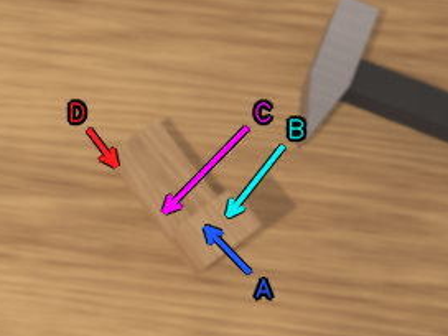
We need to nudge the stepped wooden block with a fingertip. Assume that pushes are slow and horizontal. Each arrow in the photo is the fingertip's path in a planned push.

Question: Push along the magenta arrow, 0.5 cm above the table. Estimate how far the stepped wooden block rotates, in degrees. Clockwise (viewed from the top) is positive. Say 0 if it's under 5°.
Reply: -41
